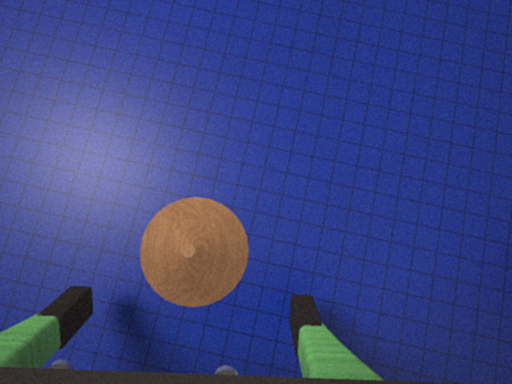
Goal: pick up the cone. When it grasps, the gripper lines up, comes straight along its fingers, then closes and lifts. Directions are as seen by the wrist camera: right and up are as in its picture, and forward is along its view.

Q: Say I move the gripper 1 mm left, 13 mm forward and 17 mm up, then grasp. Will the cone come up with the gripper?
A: No.
